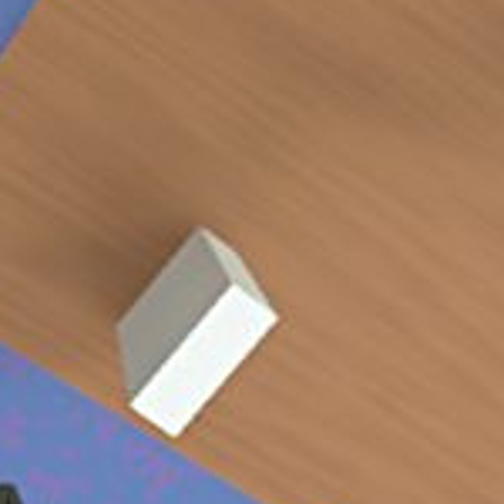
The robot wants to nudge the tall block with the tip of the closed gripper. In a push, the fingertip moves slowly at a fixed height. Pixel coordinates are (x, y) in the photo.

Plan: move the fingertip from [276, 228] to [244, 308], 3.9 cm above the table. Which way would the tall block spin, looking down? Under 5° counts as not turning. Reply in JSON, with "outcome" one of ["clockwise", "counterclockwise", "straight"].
{"outcome": "clockwise"}

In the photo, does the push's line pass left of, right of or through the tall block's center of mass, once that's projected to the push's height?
Right of it

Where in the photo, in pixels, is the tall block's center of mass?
[188, 322]

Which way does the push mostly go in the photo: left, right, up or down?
down
